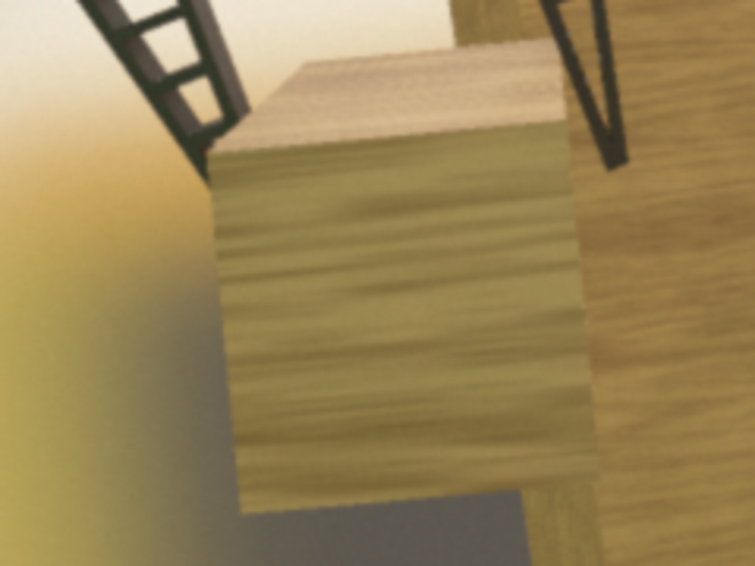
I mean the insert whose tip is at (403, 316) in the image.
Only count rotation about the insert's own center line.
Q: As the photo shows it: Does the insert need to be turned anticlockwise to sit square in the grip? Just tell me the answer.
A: Yes
